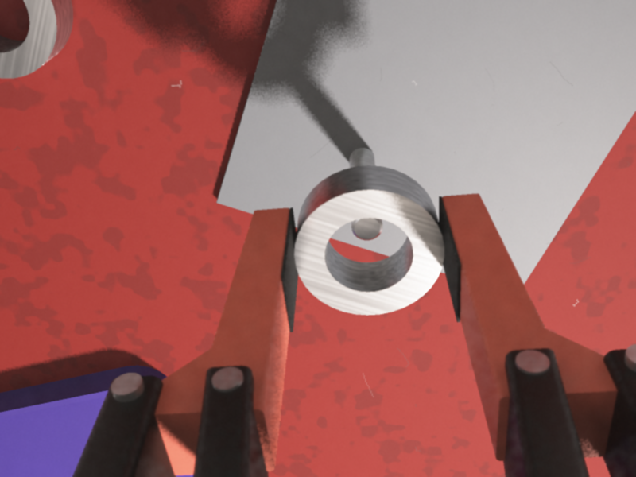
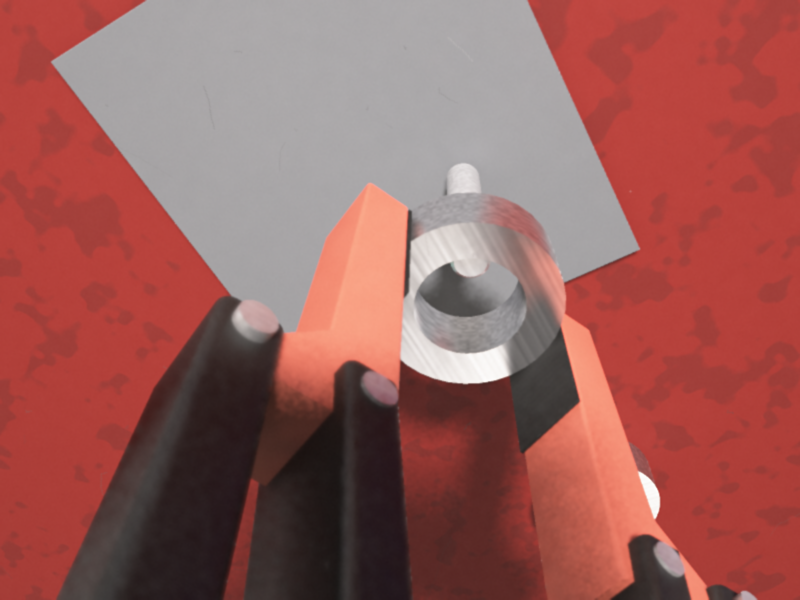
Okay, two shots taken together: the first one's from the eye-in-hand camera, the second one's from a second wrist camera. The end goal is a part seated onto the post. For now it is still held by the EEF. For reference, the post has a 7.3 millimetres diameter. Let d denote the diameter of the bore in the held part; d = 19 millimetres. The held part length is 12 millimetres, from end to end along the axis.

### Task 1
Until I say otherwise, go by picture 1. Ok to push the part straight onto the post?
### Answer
Yes. It's lined up and straight, so guide it straight on.
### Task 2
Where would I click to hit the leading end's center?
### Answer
[367, 228]
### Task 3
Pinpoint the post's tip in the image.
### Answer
[367, 228]
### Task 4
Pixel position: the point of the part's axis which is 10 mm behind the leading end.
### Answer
[368, 252]
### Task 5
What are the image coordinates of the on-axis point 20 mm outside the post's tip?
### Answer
[370, 278]
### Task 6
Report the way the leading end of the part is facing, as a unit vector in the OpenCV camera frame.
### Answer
[0.03, -0.53, 0.85]
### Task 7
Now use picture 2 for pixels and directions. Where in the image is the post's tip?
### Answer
[470, 262]
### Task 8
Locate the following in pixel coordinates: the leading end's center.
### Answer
[466, 273]
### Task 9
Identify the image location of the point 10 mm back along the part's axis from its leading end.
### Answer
[469, 302]
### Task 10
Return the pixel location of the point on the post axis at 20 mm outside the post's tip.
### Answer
[476, 323]
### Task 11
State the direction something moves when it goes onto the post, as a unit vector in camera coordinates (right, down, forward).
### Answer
[0.03, -0.53, 0.85]
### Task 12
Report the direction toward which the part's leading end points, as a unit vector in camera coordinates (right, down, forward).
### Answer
[0.02, -0.53, 0.85]
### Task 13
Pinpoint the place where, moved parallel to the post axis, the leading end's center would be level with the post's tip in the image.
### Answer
[466, 267]
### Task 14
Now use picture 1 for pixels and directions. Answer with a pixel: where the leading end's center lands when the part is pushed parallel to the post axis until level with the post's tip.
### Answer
[366, 223]
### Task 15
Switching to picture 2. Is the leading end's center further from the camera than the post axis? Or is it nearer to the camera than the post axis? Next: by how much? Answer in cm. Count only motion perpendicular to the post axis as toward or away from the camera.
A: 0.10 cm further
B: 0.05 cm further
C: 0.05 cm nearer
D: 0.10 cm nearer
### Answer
A
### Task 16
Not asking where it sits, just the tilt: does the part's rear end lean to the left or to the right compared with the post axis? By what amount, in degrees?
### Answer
right, 0.3 degrees
